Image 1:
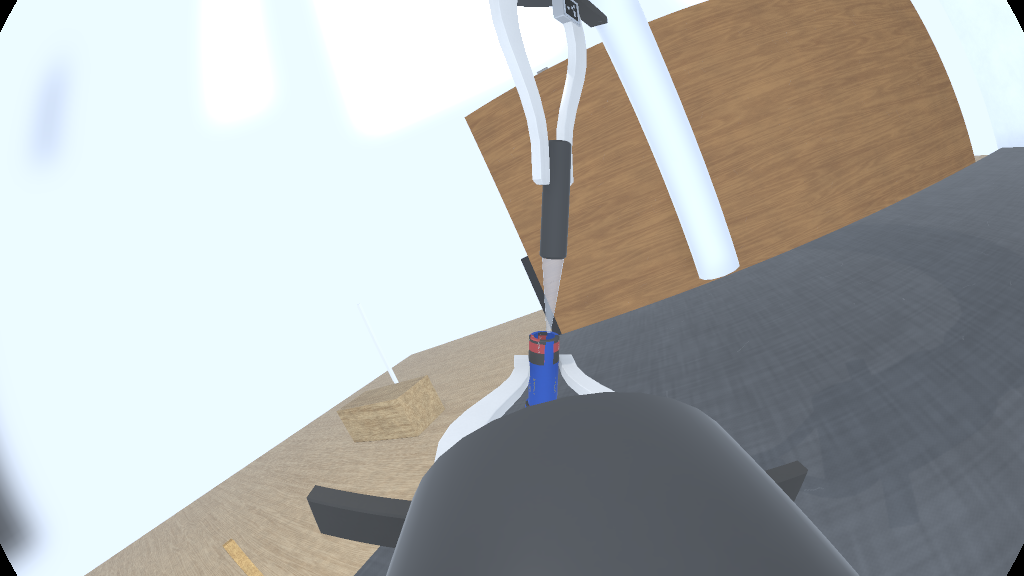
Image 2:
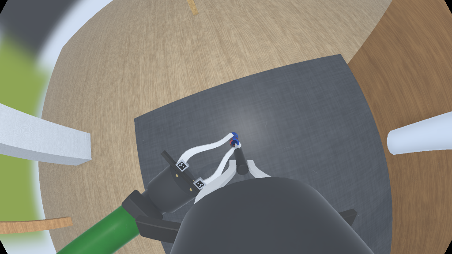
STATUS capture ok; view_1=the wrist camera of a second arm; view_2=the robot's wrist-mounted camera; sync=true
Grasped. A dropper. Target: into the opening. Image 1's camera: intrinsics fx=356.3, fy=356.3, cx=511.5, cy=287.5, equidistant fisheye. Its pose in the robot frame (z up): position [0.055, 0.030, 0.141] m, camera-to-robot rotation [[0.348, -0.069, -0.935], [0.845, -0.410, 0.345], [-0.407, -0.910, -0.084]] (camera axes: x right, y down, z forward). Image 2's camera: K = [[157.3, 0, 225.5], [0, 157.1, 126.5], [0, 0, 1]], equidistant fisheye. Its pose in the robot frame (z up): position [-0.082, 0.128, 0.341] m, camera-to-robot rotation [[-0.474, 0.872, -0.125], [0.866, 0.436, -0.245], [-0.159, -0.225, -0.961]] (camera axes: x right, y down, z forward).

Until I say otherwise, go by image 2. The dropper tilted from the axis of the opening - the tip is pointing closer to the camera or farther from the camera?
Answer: closer
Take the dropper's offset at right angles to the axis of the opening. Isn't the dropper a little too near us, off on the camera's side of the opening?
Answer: No
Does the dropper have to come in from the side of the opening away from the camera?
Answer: Yes
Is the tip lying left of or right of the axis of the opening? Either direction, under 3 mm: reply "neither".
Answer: neither
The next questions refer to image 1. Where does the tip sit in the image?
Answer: (548, 332)
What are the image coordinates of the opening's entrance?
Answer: (544, 335)
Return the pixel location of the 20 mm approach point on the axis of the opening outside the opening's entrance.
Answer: (545, 294)
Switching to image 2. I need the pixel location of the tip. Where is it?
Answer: (235, 143)
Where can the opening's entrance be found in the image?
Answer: (234, 143)
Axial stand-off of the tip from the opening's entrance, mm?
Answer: 1.4 mm
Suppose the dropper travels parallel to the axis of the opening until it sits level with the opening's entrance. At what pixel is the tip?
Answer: (235, 143)
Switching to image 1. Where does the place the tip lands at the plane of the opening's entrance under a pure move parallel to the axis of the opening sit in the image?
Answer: (548, 334)
